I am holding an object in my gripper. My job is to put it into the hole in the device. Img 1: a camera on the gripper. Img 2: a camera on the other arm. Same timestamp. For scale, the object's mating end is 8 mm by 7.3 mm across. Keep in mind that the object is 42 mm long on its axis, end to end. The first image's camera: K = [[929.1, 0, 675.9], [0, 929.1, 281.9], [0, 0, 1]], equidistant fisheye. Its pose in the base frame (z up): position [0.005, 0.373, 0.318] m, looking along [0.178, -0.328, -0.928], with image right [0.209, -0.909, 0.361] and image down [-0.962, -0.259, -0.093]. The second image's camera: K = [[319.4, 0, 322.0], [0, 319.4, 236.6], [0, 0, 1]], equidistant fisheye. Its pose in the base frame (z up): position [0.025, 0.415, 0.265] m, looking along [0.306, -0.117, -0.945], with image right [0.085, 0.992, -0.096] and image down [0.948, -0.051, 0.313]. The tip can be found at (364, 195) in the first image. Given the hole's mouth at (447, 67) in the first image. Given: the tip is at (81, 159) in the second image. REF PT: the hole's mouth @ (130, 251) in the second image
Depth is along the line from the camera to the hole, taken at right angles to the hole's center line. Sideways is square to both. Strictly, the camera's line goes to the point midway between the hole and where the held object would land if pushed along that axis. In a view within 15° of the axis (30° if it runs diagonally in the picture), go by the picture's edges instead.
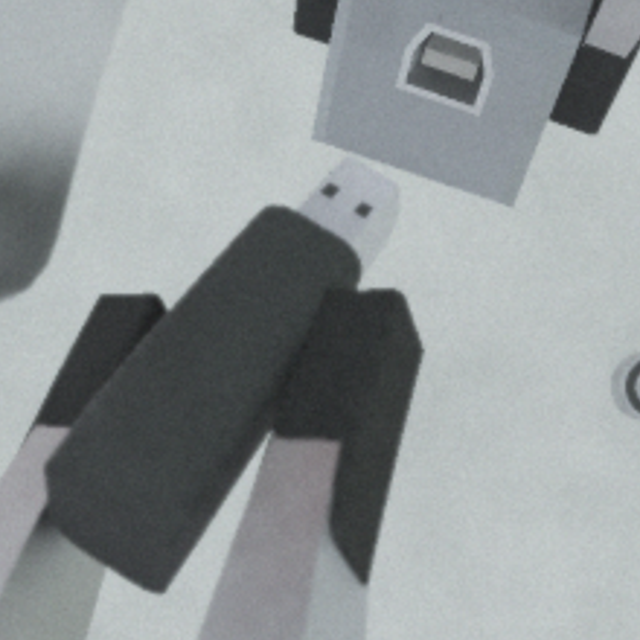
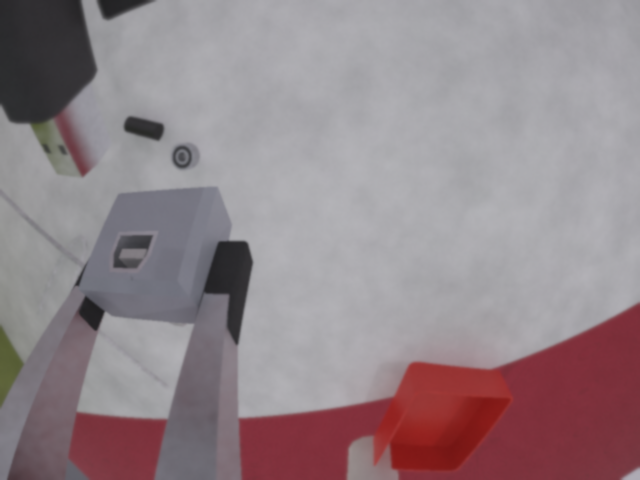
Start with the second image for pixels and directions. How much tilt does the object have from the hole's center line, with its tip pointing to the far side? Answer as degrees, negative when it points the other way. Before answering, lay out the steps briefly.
If it were straight, the object would be seen about 65° from end-on
It's seen about 55° from end-on
Its back end leans 65 - 55 = 10° to the near side, so its tip points to the far side
Final answer: 10

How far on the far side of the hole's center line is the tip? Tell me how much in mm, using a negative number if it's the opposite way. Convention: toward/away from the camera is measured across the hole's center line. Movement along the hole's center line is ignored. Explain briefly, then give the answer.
The second image: tip at (81, 159), hole at (130, 251)
The first image: tip at (364, 195), hole at (447, 67)
Let g be the gap along the axis, d the offset away from the second image's camera, and s the offset downward in the second image
s ≈ -2.4 mm
In the second image it looks 16.1 mm out along the axis: 0.73 g + 0.68 d + 0.02 s = 16.1
In the first image it looks -2.2 mm across the axis (right is positive): 0.84 d + 0.53 s = -2.2
Solving: g = 23.1 mm, d = -1.1 mm
Final answer: -1.1

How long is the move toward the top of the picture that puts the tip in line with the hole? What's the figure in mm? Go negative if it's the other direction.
-2.4

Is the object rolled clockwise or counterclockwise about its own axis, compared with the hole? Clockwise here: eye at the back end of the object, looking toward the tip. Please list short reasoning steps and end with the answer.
Across its tip, its midline runs from (69, 177) to (93, 143)
Matched to the hole, that would run from (71, 177) to (92, 143)
So it's rolled about 6° clockwise
Final answer: Clockwise
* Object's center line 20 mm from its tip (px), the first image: (257, 326)
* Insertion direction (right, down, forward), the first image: [0.05, -0.70, 0.72]
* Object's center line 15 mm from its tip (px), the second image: (46, 76)
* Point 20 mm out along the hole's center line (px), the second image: (77, 180)
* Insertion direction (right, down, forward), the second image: [0.02, 0.59, 0.81]
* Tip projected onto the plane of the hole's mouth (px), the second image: (141, 246)
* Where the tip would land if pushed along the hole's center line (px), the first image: (425, 69)
